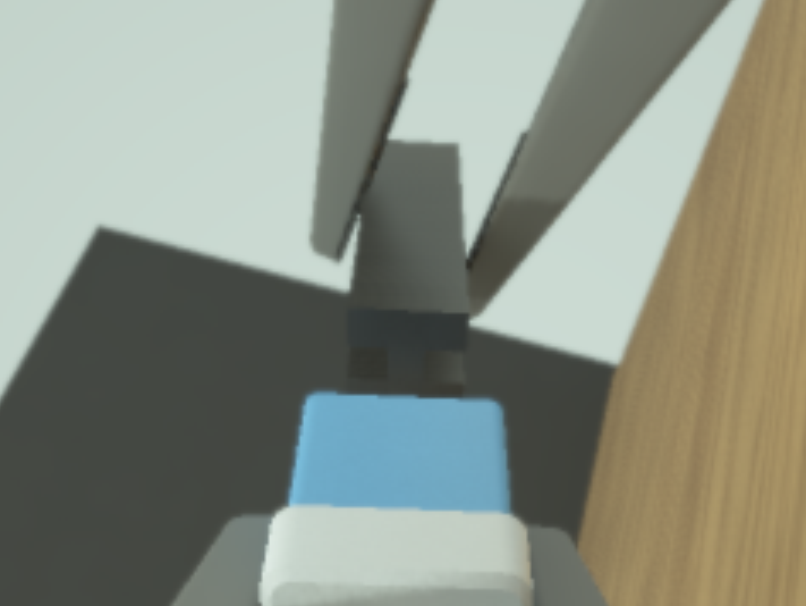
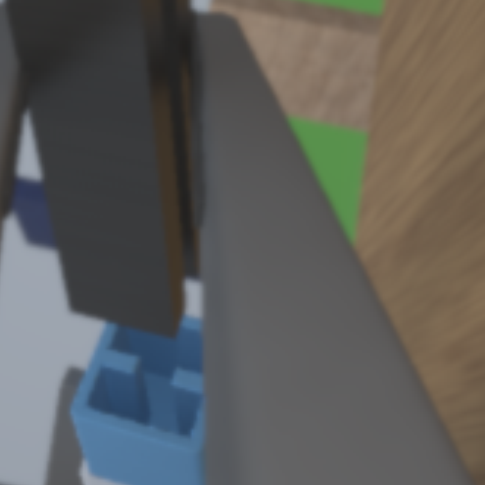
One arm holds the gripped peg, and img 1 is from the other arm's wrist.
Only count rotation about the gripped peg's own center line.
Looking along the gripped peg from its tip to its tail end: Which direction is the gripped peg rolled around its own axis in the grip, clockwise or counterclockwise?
Counterclockwise
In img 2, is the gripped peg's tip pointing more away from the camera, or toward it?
Away
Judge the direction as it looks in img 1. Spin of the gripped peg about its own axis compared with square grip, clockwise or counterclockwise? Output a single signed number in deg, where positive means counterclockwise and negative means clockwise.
+19
